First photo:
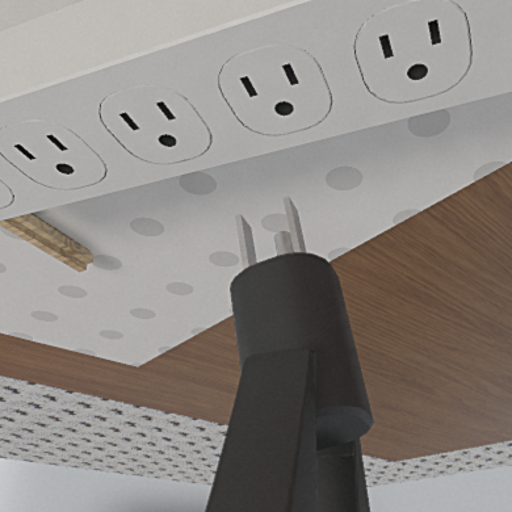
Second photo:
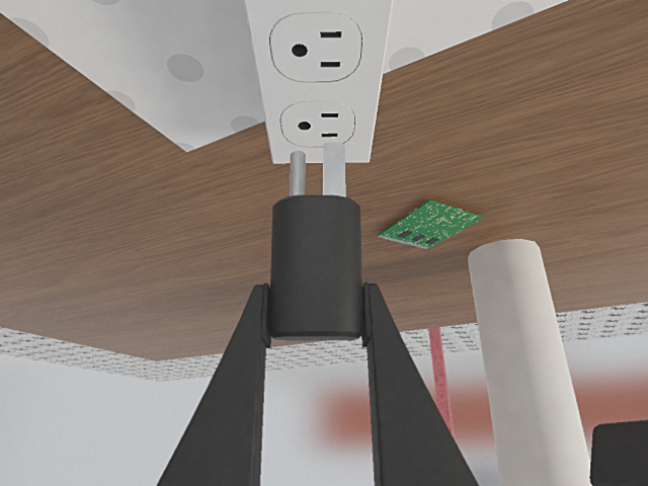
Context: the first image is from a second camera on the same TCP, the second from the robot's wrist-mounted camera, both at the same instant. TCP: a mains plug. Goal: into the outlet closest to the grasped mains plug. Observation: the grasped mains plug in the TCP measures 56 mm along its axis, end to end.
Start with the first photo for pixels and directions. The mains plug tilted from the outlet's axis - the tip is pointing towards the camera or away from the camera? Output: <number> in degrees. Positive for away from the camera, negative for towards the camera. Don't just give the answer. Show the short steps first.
Tip at x=274, y=223
30 mm back along its center line: x=293, y=326
If it were straight, that would be at x=271, y=330
The difference has a component of 3.1 px towards the camera
At about 1.77 px/mm, that's 3.1 / 1.77 = 1.8 mm
Its rear end leans asin(1.8 / 30) = 3° that way, so its tip points away from the camera
Answer: 3
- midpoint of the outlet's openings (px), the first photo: x=276, y=94
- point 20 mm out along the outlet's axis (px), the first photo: x=275, y=148
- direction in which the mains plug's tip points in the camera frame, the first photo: [-0.18, -0.87, 0.46]
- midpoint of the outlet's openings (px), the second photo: x=316, y=50
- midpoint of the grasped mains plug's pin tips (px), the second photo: x=316, y=153
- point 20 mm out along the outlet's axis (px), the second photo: x=316, y=93
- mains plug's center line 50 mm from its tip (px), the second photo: x=316, y=315
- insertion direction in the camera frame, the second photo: [-0.01, -0.90, 0.43]
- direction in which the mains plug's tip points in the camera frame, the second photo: [0.00, -0.96, 0.26]
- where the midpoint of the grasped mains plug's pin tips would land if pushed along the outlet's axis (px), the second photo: x=316, y=50
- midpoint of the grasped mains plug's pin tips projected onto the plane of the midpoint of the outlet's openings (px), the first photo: x=276, y=94

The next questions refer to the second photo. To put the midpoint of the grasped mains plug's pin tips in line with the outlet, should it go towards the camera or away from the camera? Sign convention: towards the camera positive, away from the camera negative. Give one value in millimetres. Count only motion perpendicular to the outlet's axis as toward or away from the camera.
0.1

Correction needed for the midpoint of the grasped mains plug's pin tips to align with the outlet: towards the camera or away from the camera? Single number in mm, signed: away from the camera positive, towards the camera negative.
-0.1
